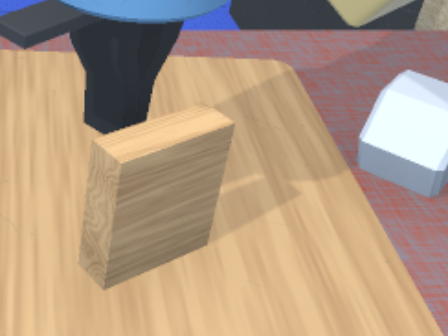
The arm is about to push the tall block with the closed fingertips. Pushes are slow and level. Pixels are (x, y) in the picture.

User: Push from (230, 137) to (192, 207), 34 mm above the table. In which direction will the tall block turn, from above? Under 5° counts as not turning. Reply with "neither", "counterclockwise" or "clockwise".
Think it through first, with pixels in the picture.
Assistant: In the picture, it goes mostly down.
The center of mass is at (153, 196).
The push's line passes right of the center of mass.
Pushing down, right of the center of mass, turns it clockwise.
Answer: clockwise
